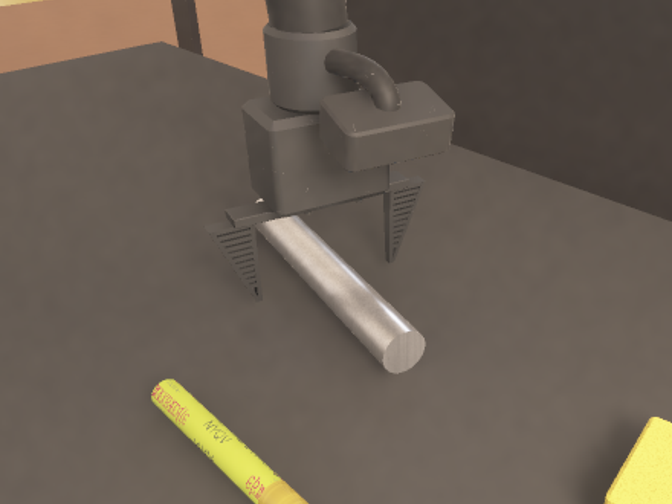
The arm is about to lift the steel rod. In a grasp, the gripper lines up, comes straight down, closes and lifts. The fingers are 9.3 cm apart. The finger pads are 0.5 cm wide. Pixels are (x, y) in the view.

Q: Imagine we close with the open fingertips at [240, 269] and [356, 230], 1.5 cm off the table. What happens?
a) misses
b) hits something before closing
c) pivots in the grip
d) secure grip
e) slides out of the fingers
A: c
